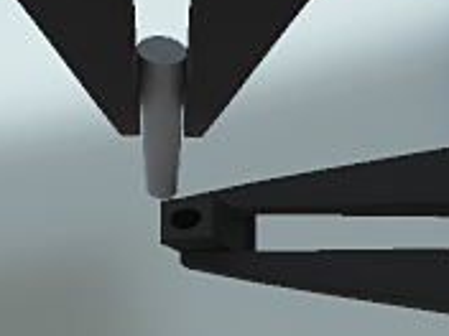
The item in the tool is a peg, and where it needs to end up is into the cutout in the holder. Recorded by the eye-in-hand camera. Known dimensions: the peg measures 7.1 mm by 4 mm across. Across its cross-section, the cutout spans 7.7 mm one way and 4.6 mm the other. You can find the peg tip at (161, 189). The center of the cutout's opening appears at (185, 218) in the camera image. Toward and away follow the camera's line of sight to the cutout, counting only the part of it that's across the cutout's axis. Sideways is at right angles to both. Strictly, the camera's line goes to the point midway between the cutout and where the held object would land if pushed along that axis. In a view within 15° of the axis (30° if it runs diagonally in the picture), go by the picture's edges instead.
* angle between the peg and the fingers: 0 degrees

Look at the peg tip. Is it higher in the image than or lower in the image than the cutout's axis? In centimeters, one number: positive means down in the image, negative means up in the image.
-0.30
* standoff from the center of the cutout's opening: 1.26 cm
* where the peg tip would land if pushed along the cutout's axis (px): (185, 203)

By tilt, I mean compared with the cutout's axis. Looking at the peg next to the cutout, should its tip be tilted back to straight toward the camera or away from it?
Its tip should be tilted back toward the camera.

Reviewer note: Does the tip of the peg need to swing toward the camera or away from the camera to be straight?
The tip needs to swing 23° toward the camera.
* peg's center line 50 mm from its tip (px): (161, 109)
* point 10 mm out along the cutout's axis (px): (166, 208)

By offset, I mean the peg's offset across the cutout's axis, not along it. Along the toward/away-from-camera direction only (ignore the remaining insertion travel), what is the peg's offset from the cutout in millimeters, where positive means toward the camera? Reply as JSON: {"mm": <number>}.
{"mm": -1.9}

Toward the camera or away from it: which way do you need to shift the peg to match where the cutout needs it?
Toward

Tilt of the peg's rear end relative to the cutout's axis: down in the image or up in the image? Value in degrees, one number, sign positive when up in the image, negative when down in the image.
13
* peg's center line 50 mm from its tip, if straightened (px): (34, 115)
